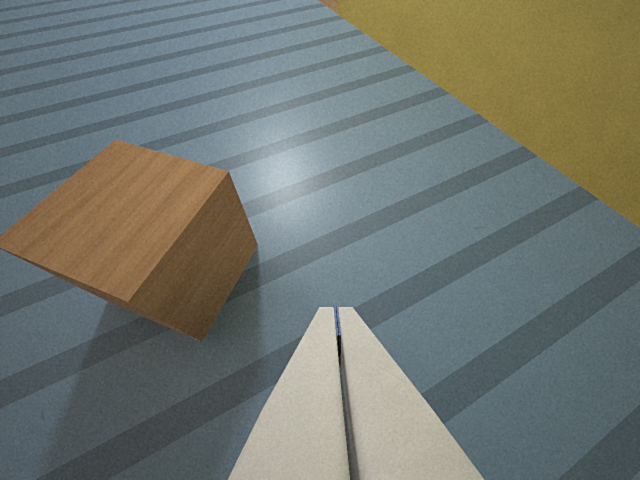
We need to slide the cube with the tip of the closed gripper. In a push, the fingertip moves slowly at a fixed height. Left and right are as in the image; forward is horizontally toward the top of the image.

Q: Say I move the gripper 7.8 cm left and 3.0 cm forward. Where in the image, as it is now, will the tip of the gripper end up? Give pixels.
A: [179, 258]

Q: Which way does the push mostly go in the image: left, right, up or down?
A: left

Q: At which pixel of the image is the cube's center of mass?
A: [160, 244]

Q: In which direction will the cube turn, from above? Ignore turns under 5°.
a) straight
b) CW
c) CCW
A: a

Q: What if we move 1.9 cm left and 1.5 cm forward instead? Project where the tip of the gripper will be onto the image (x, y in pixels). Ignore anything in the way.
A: [293, 286]
